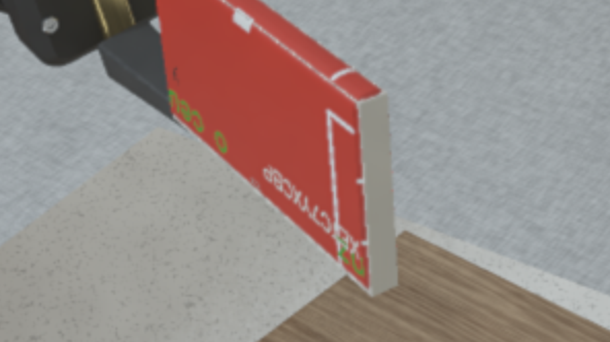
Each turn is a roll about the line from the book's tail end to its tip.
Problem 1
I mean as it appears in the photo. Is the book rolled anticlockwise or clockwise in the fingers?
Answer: clockwise
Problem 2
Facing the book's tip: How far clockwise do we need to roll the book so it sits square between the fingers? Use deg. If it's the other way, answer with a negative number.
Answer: -9.9
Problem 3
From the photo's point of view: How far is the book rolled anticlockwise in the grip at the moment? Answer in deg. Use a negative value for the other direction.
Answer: -9.9
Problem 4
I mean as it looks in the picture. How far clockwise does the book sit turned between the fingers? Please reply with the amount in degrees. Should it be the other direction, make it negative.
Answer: 9.9
